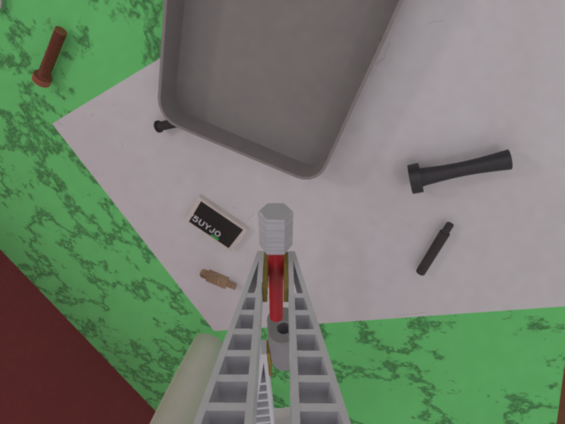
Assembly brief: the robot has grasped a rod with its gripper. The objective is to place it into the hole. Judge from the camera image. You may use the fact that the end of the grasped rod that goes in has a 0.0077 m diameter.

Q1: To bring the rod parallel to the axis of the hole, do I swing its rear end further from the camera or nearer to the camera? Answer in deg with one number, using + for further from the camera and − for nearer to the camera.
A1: 3
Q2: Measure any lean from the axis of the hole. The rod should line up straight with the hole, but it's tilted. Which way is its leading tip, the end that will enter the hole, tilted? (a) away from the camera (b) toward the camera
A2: a
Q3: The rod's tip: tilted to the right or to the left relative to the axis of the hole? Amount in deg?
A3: 4° left
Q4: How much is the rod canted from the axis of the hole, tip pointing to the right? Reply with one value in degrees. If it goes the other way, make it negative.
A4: -4
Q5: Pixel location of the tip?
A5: (276, 316)
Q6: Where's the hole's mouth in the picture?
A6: (283, 327)
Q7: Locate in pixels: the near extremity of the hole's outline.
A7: (284, 333)
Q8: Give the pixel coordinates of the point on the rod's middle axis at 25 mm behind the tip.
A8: (276, 286)
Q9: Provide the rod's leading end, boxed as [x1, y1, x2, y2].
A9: [269, 311, 282, 322]
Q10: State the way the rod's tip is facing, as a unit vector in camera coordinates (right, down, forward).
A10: [0.00, 0.81, 0.59]
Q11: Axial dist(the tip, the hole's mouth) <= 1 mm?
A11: No
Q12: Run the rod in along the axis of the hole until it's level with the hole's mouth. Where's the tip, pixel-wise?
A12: (277, 328)
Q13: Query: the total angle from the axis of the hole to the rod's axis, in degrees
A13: 5
